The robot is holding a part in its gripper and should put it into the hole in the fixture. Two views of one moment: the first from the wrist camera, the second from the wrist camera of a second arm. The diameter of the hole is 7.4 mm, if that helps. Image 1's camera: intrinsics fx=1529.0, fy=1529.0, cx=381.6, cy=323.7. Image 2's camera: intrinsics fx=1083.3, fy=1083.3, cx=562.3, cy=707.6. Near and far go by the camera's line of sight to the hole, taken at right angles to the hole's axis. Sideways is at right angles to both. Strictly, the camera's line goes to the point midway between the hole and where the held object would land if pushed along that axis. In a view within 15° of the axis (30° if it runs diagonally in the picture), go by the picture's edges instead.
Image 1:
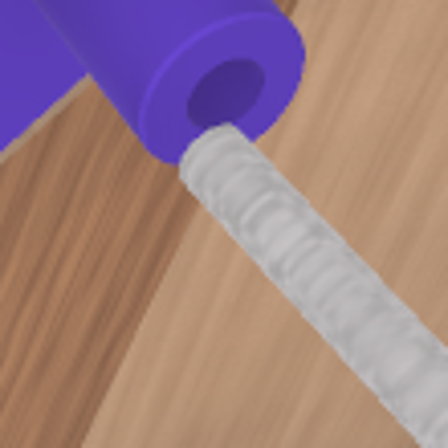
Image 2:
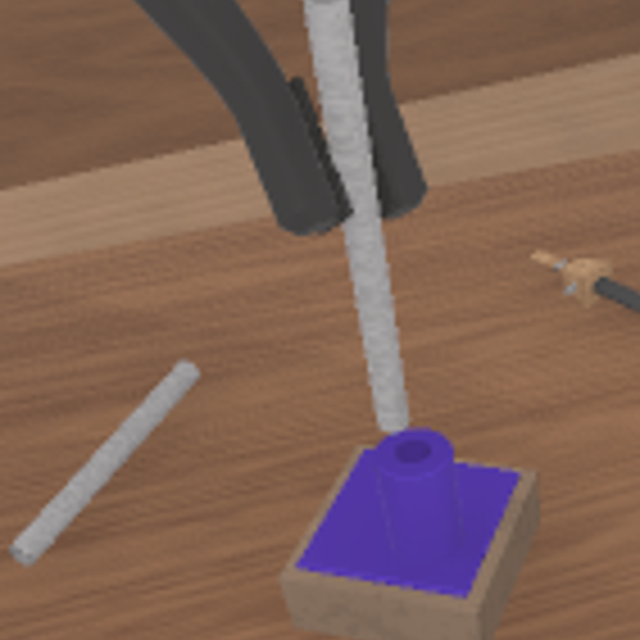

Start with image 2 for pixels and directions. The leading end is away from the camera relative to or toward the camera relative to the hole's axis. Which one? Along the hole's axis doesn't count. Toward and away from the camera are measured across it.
away
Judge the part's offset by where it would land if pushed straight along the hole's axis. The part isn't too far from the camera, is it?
Yes, it is.
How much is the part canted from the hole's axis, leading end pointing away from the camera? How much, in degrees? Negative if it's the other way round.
+6
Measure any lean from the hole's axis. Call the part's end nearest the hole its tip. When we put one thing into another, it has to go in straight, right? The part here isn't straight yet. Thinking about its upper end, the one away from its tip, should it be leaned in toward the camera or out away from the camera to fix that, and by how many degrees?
Out away from the camera, 6 degrees.
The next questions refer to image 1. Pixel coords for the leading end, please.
(210, 155)
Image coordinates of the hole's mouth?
(226, 94)
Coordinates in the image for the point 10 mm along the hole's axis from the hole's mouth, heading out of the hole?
(290, 172)
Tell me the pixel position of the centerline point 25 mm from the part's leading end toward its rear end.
(409, 370)
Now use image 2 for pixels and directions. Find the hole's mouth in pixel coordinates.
(412, 451)
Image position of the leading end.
(393, 421)
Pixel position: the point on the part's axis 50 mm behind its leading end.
(354, 177)
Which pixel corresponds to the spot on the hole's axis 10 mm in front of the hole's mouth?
(405, 409)
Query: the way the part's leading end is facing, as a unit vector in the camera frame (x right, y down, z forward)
[-0.01, 0.54, 0.84]
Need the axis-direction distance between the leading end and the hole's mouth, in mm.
5.0 mm
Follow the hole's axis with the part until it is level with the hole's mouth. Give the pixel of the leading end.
(397, 442)
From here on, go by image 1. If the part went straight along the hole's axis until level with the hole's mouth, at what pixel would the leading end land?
(179, 116)
